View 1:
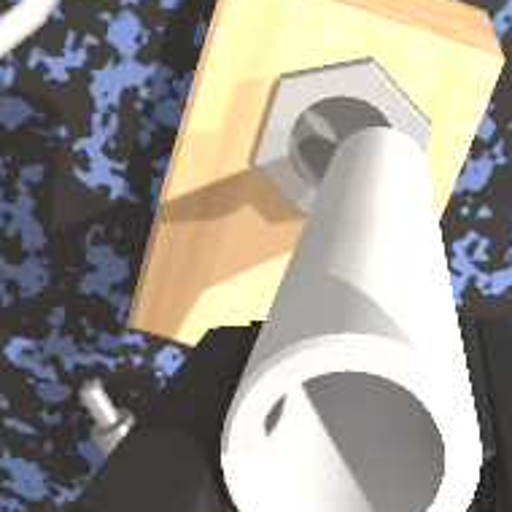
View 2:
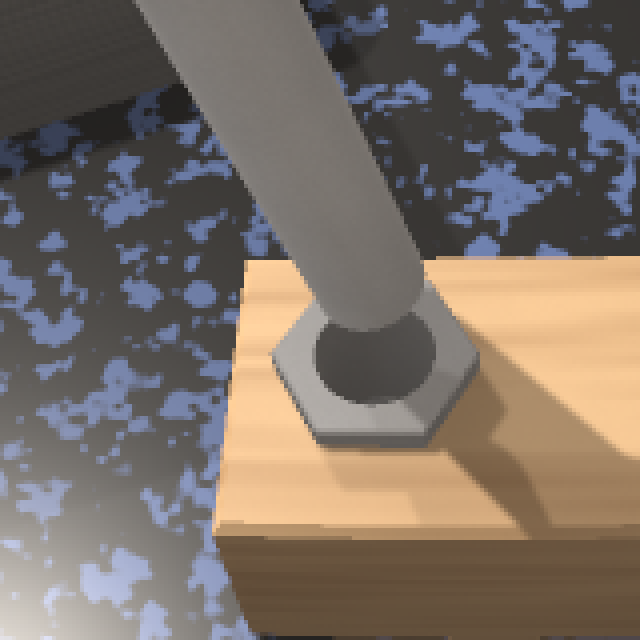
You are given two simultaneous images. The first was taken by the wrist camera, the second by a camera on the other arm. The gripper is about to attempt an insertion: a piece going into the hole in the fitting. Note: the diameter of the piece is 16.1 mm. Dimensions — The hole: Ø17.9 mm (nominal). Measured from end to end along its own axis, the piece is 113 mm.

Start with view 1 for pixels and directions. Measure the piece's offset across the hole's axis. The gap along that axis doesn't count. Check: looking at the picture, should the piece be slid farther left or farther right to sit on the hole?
Farther left
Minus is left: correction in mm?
-6.2 mm
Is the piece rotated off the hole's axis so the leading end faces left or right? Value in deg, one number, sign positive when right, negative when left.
1.3
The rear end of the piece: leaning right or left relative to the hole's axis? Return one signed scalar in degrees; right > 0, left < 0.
-1.3
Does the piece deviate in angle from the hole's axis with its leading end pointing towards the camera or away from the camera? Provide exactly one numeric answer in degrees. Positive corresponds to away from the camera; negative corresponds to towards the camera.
12.3
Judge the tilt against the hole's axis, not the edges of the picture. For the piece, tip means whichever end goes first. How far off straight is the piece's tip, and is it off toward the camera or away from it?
12.3°, away from the camera
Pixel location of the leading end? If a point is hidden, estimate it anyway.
(378, 176)
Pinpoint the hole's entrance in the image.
(342, 147)
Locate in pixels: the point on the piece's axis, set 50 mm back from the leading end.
(371, 242)
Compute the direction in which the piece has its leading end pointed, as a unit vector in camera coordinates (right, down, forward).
[-0.03, -0.31, 0.95]
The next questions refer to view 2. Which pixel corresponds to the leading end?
(370, 282)
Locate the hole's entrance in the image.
(374, 352)
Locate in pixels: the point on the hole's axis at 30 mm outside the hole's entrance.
(358, 227)
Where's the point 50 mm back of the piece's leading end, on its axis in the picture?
(253, 64)
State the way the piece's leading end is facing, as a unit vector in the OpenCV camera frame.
[0.30, 0.60, 0.75]
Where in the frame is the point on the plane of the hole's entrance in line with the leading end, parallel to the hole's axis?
(375, 316)
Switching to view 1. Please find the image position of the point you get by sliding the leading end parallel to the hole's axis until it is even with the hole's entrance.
(378, 157)
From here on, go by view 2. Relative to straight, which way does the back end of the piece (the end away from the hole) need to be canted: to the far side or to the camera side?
Far side
